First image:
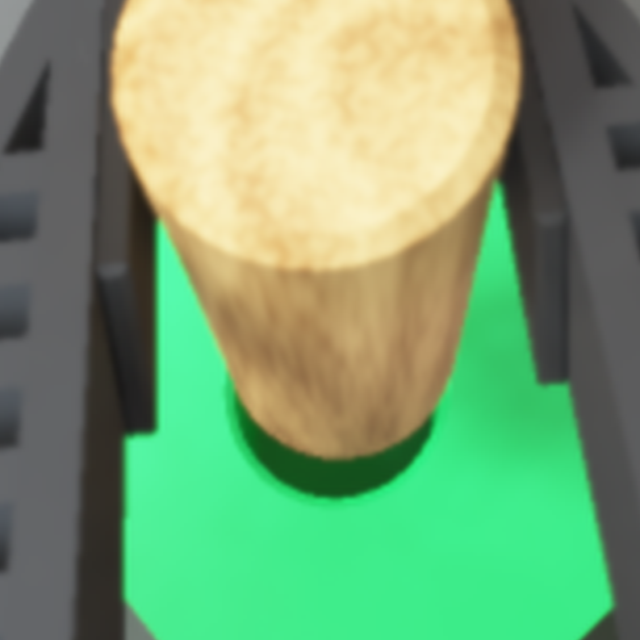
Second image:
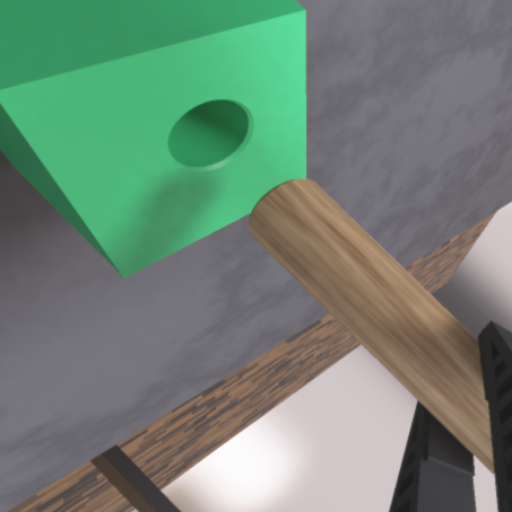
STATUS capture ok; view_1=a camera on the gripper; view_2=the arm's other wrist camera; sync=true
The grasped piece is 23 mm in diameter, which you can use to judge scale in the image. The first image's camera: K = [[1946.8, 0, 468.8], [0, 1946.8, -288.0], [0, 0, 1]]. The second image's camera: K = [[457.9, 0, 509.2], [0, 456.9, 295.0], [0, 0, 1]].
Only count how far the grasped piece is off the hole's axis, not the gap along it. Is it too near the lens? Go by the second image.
No
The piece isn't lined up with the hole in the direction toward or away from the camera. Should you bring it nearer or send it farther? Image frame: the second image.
Nearer
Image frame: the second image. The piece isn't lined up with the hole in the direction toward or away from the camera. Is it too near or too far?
Too far
